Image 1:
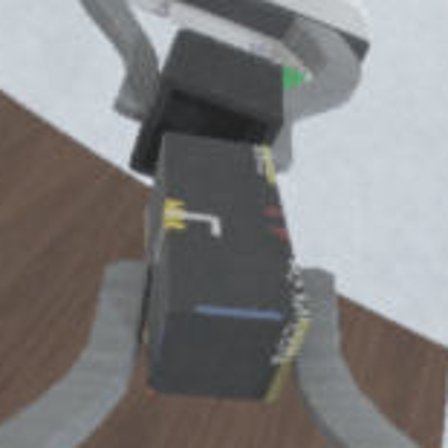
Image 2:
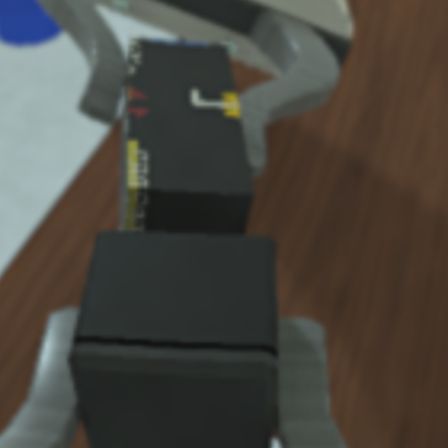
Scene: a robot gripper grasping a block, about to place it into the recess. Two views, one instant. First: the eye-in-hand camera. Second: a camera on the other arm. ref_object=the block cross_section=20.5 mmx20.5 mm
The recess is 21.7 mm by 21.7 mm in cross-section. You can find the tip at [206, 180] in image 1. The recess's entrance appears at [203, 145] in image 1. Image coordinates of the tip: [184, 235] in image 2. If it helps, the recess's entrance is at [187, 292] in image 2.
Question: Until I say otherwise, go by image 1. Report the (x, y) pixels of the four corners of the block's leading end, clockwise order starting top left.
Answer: [164, 130], [269, 146], [244, 225], [146, 212]

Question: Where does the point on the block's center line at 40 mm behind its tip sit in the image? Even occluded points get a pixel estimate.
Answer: [222, 333]

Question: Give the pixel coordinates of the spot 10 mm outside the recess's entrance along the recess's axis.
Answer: [199, 173]

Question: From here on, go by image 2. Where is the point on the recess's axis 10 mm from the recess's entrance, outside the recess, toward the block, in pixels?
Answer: [192, 248]

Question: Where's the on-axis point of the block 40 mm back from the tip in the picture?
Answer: [174, 96]

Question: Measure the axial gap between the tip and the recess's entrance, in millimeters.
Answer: 12.5 mm

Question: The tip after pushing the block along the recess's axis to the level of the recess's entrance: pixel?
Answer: [178, 289]

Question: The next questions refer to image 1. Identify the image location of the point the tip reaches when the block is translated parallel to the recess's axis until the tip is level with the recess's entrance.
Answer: [211, 146]

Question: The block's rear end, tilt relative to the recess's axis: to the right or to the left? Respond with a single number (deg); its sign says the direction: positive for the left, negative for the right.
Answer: -8

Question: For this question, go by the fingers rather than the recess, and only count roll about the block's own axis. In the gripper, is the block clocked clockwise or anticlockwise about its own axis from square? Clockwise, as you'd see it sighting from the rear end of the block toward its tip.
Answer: Clockwise

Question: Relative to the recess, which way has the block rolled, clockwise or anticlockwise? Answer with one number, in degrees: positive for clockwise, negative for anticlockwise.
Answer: -8

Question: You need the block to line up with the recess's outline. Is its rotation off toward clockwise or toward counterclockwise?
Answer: It's off toward counterclockwise.
